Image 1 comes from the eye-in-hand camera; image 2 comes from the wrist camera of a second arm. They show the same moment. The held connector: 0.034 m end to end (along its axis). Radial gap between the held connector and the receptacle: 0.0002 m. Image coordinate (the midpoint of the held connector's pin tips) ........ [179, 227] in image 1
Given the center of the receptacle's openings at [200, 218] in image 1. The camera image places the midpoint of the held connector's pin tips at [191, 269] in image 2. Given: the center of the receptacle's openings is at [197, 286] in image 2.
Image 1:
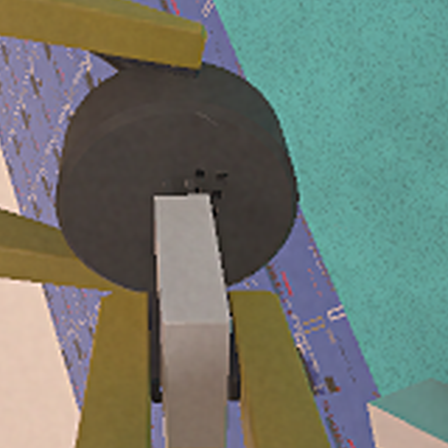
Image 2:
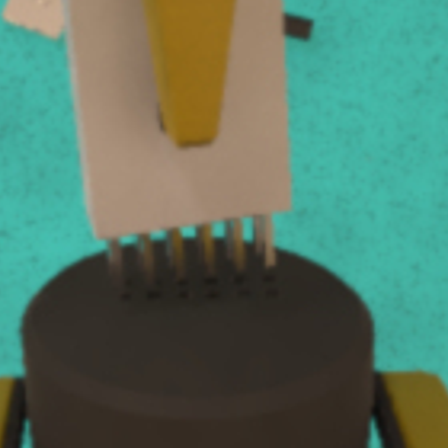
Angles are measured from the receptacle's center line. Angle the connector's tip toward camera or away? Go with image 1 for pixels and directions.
toward

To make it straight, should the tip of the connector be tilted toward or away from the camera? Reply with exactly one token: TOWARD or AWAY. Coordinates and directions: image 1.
TOWARD

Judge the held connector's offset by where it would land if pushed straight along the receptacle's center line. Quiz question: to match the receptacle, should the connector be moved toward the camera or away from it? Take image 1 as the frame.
Away from it

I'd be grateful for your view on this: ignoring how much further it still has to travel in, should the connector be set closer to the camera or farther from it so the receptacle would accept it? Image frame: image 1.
farther

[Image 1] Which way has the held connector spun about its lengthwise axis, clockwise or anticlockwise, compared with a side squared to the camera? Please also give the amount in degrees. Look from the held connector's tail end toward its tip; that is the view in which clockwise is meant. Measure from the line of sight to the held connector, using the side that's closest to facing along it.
clockwise, 5°

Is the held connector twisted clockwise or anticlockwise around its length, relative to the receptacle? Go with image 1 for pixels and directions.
anticlockwise

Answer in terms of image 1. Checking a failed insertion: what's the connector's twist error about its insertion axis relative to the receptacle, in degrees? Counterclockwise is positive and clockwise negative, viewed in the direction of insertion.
11°

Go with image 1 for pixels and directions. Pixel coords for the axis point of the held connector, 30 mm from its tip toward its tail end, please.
[193, 365]

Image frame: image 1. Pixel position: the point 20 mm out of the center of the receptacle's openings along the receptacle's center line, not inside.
[208, 303]

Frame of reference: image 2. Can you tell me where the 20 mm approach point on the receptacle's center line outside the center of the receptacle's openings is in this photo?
[194, 130]

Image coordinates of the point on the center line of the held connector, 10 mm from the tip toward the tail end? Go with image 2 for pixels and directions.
[184, 189]

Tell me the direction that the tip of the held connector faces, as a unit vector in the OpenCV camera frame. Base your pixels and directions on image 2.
[0.11, 0.95, 0.30]

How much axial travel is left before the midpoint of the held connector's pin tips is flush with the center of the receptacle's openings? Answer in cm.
0.4 cm

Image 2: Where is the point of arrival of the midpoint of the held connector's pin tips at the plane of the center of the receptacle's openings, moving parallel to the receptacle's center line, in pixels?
[192, 302]

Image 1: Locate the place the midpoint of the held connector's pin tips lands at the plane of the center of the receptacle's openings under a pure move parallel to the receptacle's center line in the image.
[178, 211]
